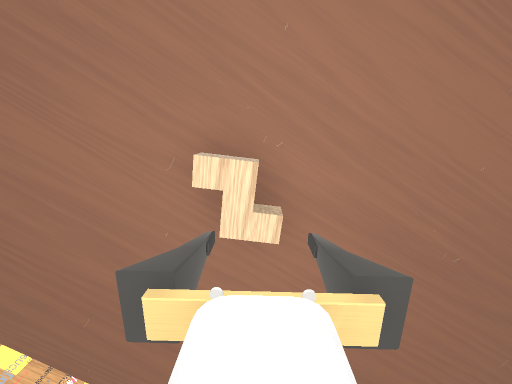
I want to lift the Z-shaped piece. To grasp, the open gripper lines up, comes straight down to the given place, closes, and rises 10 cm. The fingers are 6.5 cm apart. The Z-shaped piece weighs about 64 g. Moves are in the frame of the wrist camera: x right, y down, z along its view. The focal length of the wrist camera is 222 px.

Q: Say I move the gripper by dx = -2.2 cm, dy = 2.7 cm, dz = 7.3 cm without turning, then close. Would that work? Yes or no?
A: No

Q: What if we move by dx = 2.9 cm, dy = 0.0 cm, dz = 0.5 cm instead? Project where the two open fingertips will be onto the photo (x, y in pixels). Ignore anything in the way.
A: [256, 234] and [346, 236]

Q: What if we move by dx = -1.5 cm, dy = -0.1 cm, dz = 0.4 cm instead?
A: [195, 233] and [285, 235]

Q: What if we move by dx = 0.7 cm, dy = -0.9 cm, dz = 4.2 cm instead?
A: [231, 216] and [304, 217]
